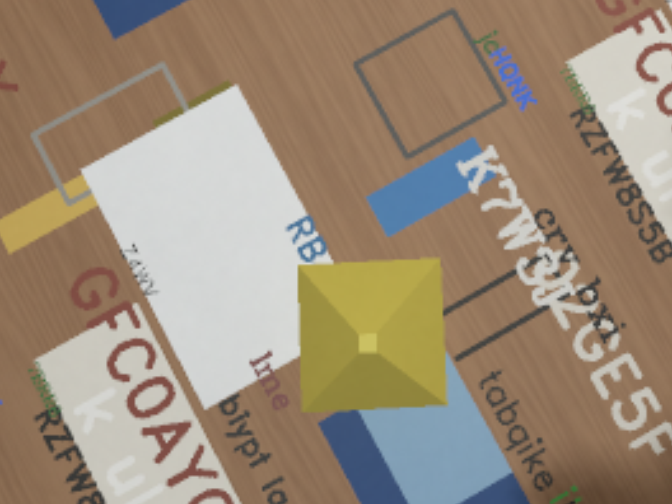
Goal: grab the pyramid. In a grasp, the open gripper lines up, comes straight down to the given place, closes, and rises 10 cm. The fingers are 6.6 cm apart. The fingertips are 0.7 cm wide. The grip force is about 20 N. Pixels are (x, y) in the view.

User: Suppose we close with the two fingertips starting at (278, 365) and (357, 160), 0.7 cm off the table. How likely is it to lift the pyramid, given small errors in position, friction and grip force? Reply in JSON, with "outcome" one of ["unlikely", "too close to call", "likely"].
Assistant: {"outcome": "unlikely"}
